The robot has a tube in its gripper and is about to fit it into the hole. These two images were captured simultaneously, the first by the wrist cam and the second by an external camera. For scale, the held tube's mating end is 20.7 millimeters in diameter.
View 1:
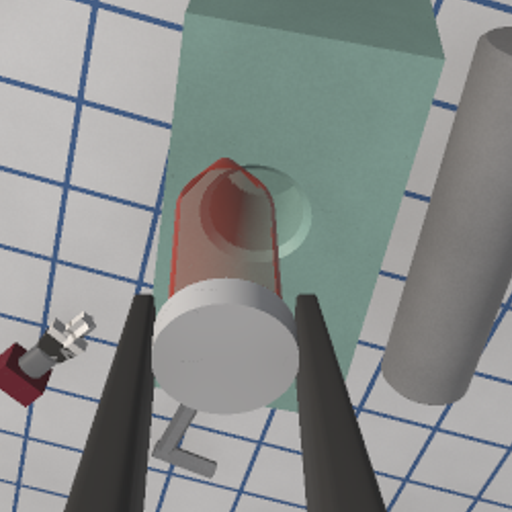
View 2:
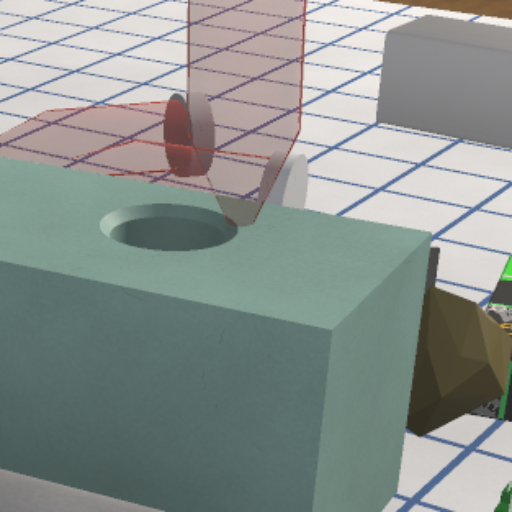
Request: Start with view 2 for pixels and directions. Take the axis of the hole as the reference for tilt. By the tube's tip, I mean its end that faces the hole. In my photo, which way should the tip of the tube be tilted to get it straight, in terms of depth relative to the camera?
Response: Toward the camera
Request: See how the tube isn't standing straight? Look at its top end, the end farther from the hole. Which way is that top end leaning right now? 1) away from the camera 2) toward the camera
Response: 2
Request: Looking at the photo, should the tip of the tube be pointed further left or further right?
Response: It should be pointed further left.
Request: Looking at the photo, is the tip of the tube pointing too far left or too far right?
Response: It's pointing too far right.
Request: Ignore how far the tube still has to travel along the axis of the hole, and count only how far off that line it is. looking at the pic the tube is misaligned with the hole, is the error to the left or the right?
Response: to the right
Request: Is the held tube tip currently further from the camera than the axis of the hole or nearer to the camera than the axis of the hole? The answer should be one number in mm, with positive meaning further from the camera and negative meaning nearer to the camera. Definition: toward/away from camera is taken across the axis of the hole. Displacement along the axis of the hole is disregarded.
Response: 3.9
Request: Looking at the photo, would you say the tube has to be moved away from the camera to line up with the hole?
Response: No
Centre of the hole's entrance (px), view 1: (255, 215)
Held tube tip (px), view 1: (225, 167)
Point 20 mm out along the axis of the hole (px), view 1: (248, 263)
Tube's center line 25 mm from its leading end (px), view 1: (225, 229)
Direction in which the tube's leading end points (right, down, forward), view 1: [0.00, -0.64, 0.77]
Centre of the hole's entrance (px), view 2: (168, 226)
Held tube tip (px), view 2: (240, 221)
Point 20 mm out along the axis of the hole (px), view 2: (175, 124)
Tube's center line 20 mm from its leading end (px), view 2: (243, 121)
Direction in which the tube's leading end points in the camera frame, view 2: [0.09, 0.85, 0.52]
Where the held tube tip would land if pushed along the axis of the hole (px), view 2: (240, 222)
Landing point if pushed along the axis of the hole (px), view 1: (225, 167)
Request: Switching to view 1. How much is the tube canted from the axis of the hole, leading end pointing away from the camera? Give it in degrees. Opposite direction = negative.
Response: -0.7
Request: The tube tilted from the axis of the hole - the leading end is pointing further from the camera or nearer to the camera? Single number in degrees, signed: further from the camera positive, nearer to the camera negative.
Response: -0.7
